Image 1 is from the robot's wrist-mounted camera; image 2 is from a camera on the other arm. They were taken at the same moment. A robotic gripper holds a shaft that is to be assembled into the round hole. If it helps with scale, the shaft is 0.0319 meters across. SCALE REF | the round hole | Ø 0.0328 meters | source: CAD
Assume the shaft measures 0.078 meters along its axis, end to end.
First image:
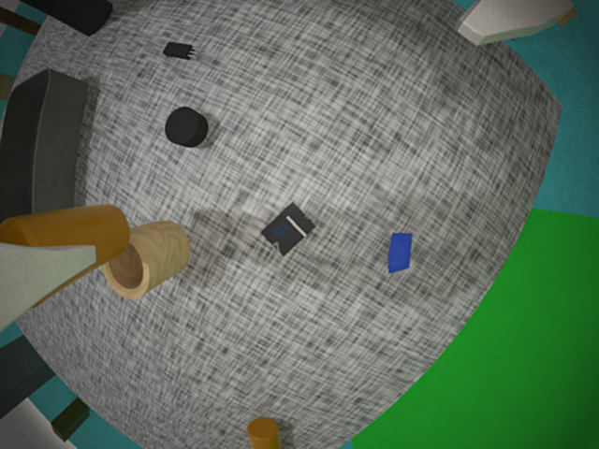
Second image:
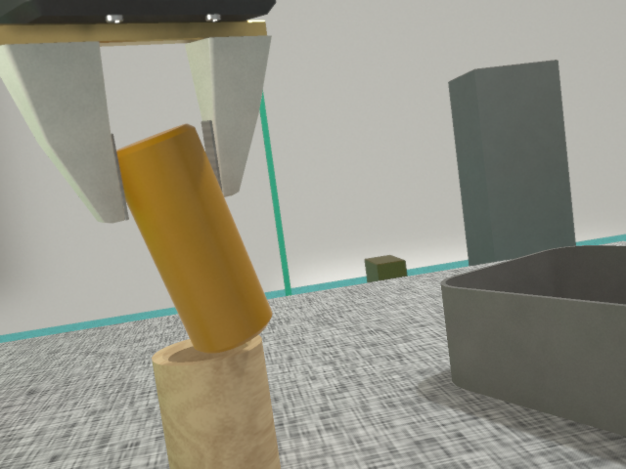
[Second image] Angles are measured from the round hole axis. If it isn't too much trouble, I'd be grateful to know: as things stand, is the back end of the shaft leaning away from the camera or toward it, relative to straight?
Toward
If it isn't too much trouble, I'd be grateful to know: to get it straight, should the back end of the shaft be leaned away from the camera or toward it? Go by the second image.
Away
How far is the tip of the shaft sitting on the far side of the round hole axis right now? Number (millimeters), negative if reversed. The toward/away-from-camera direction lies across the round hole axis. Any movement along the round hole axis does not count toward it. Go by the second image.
-21.4
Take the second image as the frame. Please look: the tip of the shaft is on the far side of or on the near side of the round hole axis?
near side
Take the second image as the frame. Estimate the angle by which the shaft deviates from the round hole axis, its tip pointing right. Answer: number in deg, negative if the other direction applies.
14
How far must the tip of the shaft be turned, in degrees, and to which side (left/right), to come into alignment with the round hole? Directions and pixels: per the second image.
14 degrees, left
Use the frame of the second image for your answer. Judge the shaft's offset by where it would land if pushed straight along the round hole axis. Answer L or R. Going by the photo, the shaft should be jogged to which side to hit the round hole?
L
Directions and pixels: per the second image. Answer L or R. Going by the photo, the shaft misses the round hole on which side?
R
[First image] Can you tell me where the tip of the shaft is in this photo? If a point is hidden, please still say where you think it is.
[108, 230]
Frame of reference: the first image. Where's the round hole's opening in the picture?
[122, 266]
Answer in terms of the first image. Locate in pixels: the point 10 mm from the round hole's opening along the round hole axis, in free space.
[112, 270]
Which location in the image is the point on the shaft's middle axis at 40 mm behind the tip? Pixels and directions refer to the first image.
[70, 243]
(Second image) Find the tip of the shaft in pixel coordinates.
[234, 332]
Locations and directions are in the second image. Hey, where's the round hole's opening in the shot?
[207, 347]
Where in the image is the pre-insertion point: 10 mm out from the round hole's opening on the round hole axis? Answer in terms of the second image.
[203, 323]
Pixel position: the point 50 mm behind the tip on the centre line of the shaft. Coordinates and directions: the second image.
[181, 212]
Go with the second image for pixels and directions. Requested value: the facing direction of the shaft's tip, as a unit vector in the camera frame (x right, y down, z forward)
[0.34, 0.90, 0.27]
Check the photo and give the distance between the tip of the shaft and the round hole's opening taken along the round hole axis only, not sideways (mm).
9.2 mm
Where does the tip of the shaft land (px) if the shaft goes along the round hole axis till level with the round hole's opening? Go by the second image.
[238, 356]
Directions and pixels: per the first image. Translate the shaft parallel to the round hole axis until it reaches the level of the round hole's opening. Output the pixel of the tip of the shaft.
[118, 228]
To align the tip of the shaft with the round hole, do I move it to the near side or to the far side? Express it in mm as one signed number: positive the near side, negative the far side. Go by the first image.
-6.6
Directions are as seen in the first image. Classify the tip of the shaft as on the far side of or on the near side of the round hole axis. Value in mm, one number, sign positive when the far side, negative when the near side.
-6.6
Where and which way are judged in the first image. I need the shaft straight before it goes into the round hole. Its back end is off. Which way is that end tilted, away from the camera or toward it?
Toward the camera.
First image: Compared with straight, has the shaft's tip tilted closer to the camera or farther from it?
Farther from the camera.
